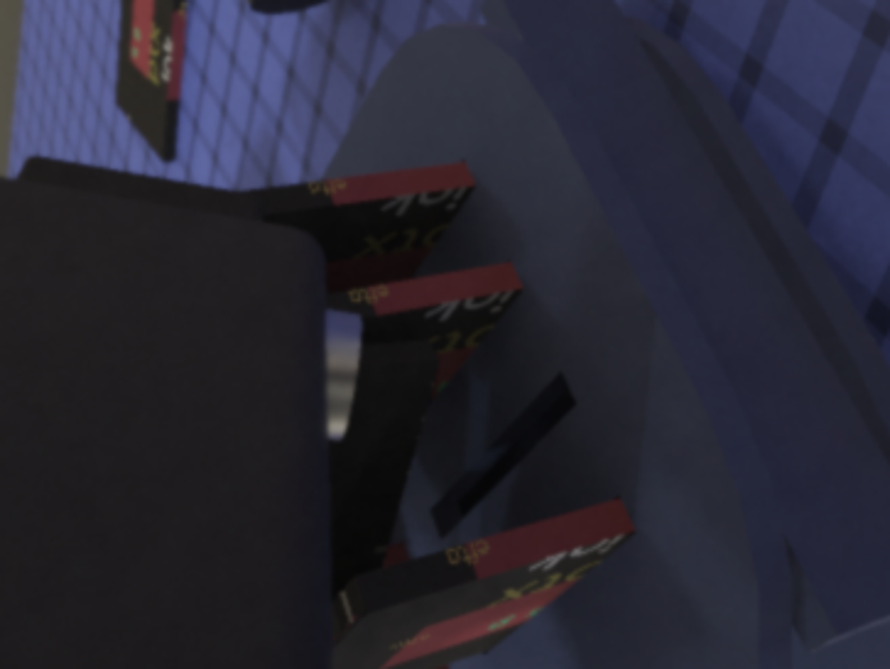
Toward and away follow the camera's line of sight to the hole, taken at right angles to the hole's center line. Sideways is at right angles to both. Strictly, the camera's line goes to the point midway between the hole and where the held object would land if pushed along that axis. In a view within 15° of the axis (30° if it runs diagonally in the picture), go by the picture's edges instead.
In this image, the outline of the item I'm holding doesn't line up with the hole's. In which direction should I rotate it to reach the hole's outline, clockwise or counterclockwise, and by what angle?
Clockwise, 24°.
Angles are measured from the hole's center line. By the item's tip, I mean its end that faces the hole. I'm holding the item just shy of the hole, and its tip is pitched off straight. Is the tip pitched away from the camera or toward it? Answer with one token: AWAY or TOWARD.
TOWARD
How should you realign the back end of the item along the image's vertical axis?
Tilt it down
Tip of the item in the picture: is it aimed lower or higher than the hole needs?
lower
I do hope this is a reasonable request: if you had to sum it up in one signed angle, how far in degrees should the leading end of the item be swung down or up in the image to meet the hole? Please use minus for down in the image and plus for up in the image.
+6°
